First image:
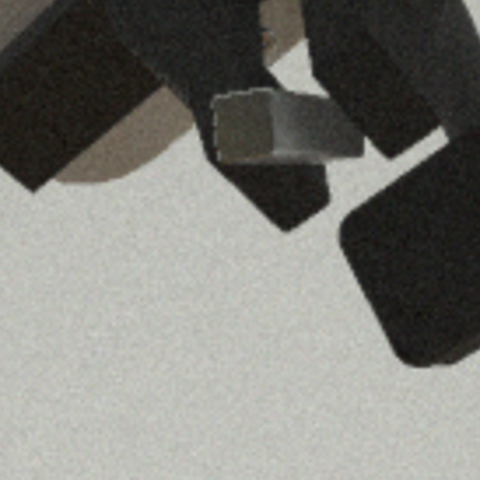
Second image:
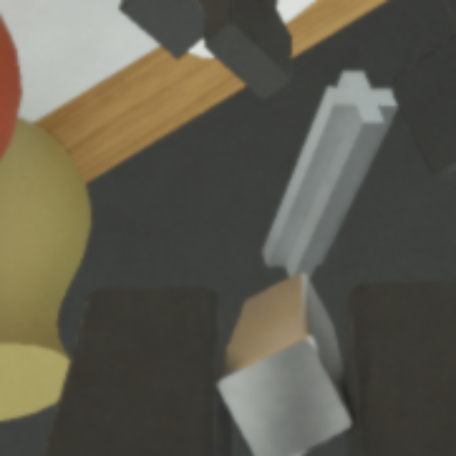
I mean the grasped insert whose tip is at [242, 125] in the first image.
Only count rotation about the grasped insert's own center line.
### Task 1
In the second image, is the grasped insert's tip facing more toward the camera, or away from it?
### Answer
Away
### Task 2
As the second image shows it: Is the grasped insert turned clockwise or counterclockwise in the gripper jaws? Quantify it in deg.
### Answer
Counterclockwise, 26°
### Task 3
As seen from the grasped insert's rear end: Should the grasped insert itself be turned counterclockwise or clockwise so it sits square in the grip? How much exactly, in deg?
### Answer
Clockwise, 26°
